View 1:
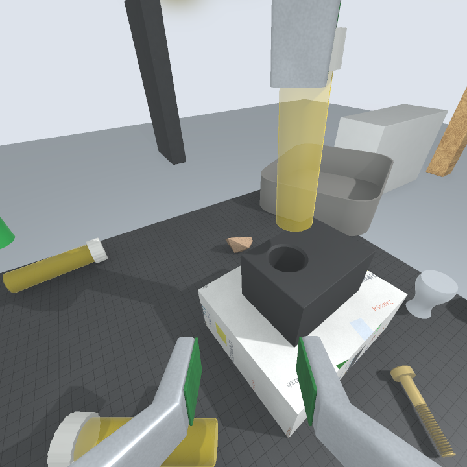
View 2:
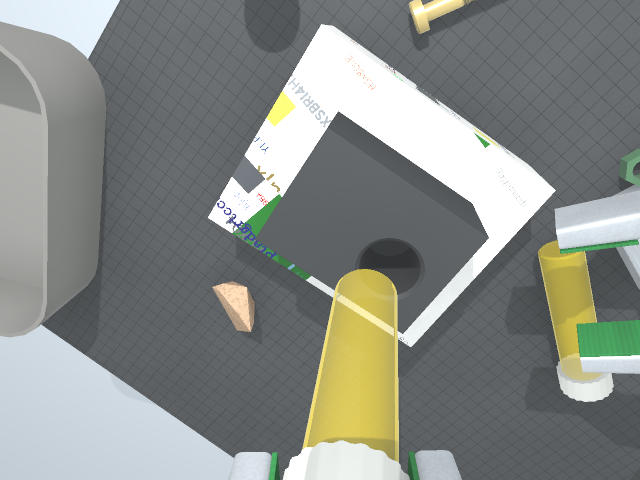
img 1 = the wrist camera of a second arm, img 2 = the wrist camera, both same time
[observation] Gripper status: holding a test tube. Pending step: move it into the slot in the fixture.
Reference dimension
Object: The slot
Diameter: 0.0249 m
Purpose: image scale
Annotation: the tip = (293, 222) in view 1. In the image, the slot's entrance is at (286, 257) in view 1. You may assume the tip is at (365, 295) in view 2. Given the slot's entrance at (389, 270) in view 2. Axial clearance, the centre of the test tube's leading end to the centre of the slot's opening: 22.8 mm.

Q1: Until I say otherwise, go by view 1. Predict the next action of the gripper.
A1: Tilt the test tube's rear end 2.9 degrees right, pivoting on its tip. Shift the test tube 1.3 mm left and 8.5 mm to the near side. Then guide it straight in.

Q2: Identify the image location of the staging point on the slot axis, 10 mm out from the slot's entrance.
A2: (288, 245)

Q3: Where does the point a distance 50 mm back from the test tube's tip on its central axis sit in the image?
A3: (300, 141)

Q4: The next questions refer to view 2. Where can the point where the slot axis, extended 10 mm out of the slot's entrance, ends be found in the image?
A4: (389, 281)

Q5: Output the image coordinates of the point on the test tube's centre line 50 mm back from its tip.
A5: (356, 392)

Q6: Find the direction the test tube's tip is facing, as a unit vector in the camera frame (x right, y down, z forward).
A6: [0.13, -0.43, 0.89]

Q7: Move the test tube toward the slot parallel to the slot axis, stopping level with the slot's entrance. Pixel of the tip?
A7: (368, 267)

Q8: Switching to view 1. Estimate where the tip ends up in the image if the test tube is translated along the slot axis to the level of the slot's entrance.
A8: (289, 249)

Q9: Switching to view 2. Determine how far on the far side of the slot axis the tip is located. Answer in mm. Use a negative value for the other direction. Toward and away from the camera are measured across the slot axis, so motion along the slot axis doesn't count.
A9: -0.6
